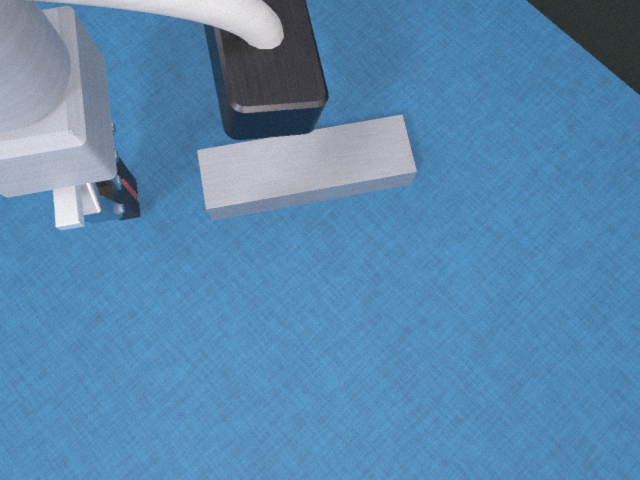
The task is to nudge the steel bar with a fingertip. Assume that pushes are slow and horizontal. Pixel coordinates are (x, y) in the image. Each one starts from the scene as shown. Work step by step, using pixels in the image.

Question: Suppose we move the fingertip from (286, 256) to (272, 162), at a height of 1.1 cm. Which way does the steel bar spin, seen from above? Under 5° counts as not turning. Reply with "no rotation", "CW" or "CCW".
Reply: Center of mass: (306, 167)
Looking along the push, its line passes 1.9 cm left of the center of mass.
Pushing on the left turns it clockwise.
Answer: CW

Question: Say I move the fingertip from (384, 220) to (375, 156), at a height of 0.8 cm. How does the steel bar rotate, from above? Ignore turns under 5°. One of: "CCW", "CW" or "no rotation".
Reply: Center of mass: (306, 167)
Looking along the push, its line passes 4.1 cm right of the center of mass.
Pushing on the right turns it counterclockwise.
Answer: CCW

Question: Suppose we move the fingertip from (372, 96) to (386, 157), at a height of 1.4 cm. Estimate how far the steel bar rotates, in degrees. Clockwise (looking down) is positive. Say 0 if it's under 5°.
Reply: Center of mass: (306, 167)
Looking along the push, its line passes 4.7 cm left of the center of mass.
Pushing on the left turns it clockwise.
Answer: 26
